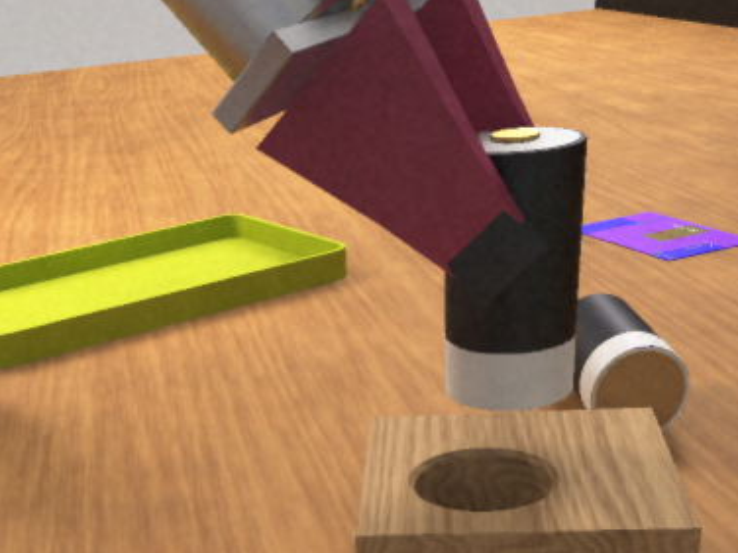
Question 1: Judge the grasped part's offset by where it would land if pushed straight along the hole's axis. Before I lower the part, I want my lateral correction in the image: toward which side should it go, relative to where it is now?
The left.
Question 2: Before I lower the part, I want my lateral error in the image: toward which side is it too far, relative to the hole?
The right.
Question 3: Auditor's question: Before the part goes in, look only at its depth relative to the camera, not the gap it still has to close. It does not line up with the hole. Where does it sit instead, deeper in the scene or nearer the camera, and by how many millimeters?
Deeper in the scene, 22.7 mm
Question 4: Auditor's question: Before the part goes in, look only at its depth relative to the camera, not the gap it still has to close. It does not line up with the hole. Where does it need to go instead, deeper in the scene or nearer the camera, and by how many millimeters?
Nearer the camera, 22.7 mm
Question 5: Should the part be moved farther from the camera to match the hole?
No
